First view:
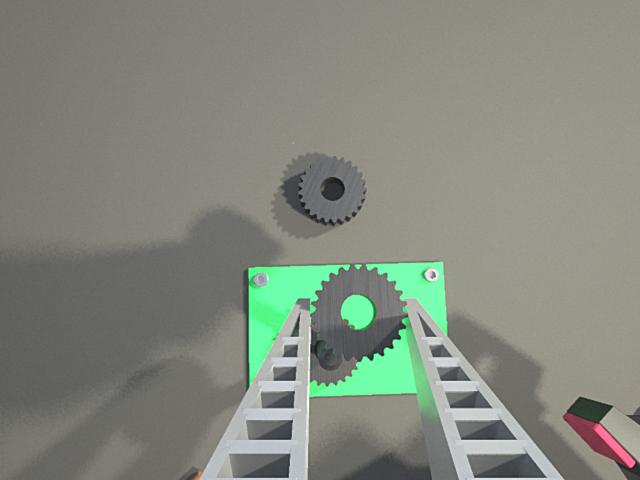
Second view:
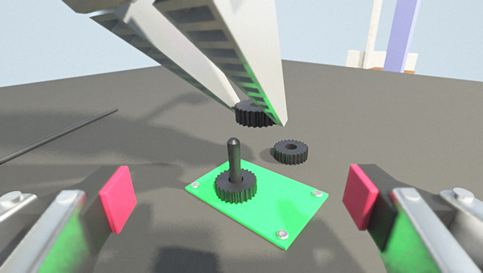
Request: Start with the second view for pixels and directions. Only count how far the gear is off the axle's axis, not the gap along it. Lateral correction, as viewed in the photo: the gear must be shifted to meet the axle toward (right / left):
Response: Left
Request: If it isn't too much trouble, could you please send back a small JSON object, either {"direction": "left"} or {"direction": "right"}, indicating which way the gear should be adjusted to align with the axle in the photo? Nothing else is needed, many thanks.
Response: {"direction": "left"}
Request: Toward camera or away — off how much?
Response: 7 mm away from the camera.
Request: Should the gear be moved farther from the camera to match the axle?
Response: No
